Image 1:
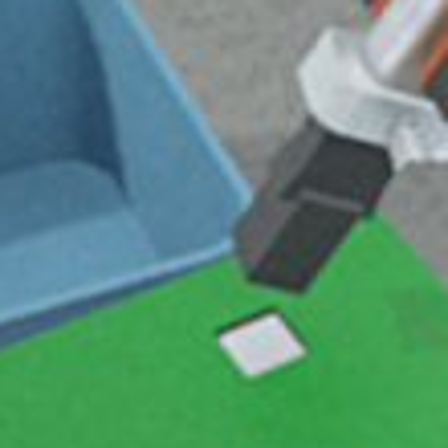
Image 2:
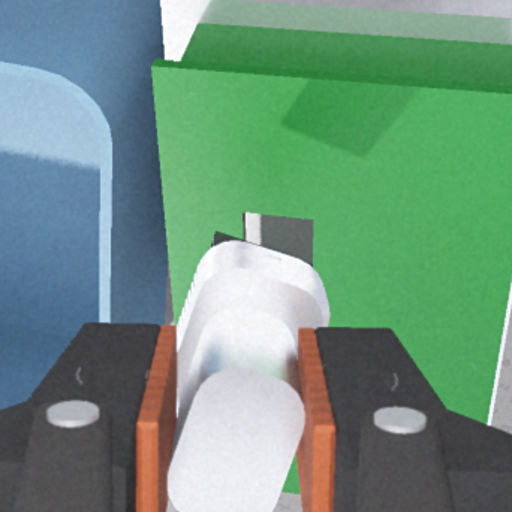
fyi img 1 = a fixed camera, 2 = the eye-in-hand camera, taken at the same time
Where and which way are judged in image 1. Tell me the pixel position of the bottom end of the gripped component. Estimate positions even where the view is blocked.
(265, 265)
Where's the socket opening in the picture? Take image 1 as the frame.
(261, 340)
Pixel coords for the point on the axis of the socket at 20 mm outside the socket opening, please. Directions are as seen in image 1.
(261, 263)
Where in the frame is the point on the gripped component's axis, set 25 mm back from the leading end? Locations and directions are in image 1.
(332, 171)
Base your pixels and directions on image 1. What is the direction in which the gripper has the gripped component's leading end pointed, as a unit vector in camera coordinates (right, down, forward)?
[-0.45, 0.73, 0.51]
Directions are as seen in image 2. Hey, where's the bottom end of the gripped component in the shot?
(238, 274)
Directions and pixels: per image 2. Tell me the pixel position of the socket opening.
(278, 243)
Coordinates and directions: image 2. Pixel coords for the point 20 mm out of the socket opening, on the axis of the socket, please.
(259, 318)
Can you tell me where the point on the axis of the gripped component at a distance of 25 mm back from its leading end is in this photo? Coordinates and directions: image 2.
(237, 317)
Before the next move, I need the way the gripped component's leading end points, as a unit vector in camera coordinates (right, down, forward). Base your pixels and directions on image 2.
[0.01, -0.14, 0.99]
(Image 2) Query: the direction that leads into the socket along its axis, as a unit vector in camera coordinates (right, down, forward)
[0.20, -0.58, 0.79]
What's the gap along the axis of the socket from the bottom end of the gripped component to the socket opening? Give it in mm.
13.5 mm
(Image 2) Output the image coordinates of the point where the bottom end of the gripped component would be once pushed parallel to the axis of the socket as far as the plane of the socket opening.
(252, 226)
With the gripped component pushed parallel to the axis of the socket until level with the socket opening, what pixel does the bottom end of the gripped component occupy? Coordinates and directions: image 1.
(265, 317)
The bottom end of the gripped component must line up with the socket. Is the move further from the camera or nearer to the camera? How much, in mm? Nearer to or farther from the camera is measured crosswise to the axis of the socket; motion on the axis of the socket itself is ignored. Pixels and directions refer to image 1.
Nearer, 6.0 mm
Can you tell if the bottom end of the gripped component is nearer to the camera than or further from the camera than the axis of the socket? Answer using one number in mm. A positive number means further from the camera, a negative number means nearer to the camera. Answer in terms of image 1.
6.0
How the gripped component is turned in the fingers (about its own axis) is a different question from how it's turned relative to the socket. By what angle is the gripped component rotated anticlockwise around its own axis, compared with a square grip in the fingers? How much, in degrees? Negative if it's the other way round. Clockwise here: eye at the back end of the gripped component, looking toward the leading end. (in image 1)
-18
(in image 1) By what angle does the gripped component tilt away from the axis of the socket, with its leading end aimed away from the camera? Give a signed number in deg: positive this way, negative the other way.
-5
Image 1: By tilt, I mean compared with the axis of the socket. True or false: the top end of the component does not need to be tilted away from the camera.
True
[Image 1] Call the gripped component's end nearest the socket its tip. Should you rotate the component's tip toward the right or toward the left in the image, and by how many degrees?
Toward the right, 29°
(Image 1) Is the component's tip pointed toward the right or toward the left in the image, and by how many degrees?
Toward the left, 29°
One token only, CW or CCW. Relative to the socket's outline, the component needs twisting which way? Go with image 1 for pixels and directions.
CCW
